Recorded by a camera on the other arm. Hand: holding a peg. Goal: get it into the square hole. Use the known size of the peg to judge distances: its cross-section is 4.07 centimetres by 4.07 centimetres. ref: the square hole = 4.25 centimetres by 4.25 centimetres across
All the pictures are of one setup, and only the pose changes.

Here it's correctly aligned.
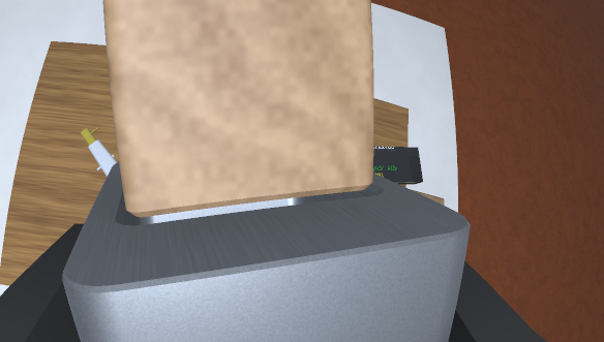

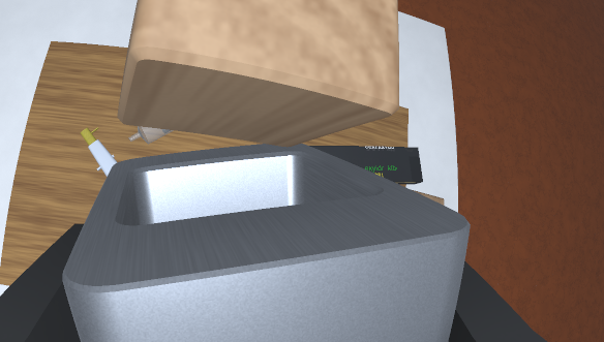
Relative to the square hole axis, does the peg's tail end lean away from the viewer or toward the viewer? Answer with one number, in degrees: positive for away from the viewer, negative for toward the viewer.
20.1

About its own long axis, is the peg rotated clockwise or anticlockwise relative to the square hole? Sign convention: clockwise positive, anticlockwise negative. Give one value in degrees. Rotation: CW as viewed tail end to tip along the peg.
-7.1

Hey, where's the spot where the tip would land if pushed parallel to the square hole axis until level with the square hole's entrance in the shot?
(241, 184)

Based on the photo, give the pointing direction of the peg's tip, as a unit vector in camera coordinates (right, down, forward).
[-0.08, 0.99, 0.06]
